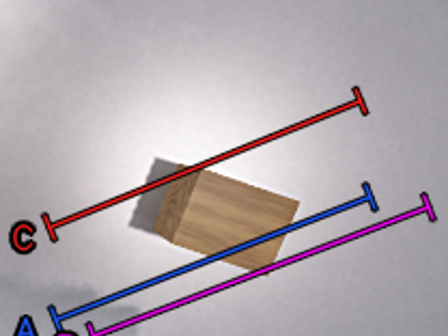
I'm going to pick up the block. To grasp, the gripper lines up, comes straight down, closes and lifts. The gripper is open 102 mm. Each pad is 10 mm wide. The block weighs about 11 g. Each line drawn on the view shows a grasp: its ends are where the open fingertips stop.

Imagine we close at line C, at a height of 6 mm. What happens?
It slips out as the fingers close.
